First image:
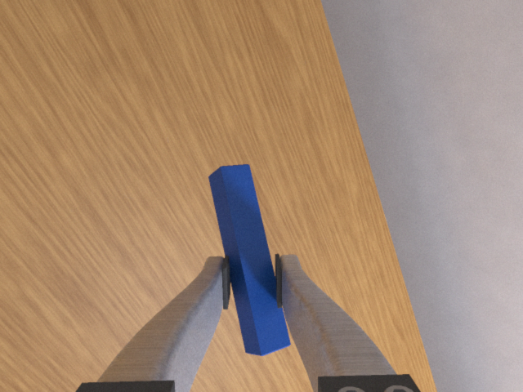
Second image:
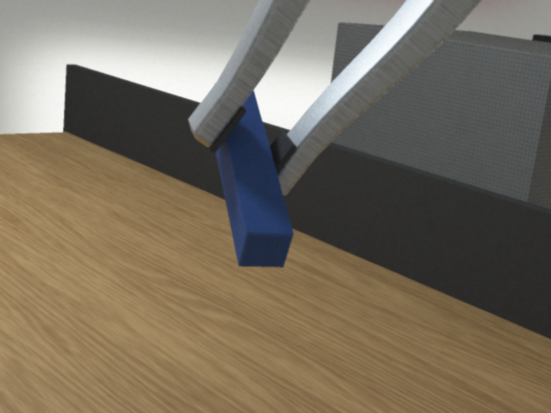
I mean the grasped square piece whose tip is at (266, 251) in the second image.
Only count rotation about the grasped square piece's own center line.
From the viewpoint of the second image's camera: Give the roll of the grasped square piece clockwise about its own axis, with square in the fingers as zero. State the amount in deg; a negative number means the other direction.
-29
